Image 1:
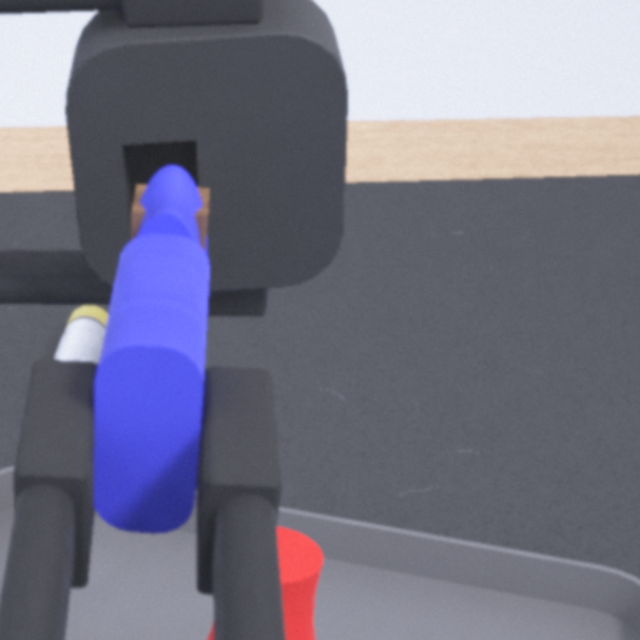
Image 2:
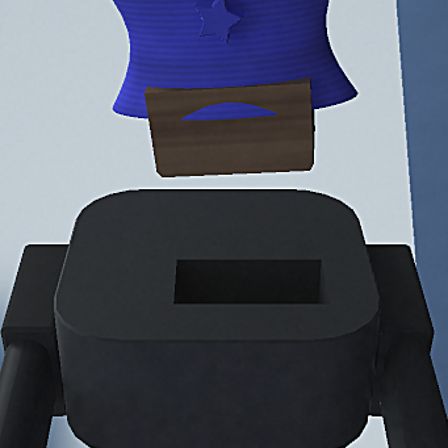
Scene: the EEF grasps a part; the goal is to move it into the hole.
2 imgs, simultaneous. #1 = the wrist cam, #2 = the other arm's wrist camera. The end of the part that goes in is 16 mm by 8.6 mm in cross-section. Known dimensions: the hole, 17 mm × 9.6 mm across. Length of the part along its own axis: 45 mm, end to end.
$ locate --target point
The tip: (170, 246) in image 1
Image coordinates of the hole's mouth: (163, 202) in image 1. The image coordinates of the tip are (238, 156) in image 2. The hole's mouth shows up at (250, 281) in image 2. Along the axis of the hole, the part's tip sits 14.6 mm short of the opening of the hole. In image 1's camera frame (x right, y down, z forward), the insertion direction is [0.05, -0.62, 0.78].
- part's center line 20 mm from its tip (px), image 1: (161, 320)
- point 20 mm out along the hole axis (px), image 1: (160, 279)
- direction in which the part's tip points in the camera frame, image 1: [0.09, -0.54, 0.84]
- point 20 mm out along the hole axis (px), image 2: (254, 112)
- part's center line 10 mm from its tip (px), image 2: (229, 64)
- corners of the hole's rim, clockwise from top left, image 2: (176, 259), (321, 259), (329, 304), (173, 304)
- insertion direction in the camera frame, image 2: [0.00, 0.83, 0.56]
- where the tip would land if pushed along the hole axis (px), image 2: (236, 275)
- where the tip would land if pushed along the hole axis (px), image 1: (171, 191)
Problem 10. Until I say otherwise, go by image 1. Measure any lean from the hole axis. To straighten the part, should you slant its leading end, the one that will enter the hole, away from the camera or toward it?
toward
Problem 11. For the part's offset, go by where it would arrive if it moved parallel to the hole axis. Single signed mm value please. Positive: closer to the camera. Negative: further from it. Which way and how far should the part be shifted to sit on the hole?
-1.6
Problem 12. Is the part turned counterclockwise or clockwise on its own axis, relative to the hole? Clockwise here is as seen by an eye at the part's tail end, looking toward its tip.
clockwise
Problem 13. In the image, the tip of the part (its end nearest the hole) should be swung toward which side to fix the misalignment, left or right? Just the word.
left
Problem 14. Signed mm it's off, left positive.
-1.1 mm
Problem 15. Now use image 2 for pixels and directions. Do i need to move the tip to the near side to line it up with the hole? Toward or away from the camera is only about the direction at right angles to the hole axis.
yes
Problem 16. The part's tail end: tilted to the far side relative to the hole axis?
no
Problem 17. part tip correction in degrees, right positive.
-5.8
